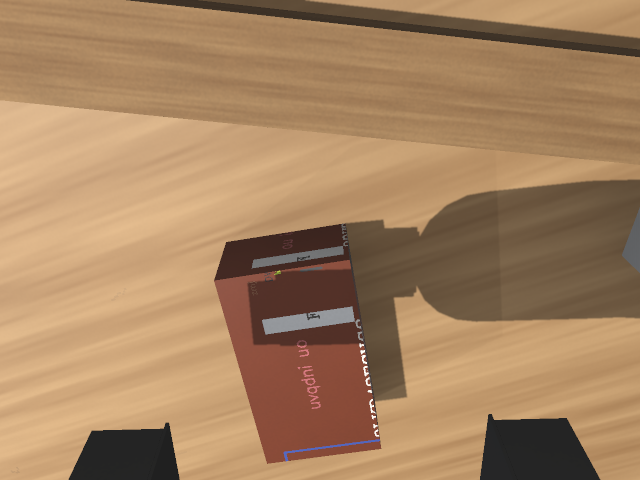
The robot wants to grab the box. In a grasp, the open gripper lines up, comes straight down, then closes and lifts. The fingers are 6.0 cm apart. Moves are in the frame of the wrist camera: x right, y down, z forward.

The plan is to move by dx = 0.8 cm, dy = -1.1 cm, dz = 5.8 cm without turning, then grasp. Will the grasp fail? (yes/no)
yes

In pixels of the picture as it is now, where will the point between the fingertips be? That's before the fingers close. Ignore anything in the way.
[354, 345]

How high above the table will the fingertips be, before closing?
1.5 cm

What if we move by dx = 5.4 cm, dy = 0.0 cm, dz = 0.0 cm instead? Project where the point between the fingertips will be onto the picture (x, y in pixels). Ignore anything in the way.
[607, 456]

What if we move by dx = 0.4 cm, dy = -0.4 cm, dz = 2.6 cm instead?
[342, 399]
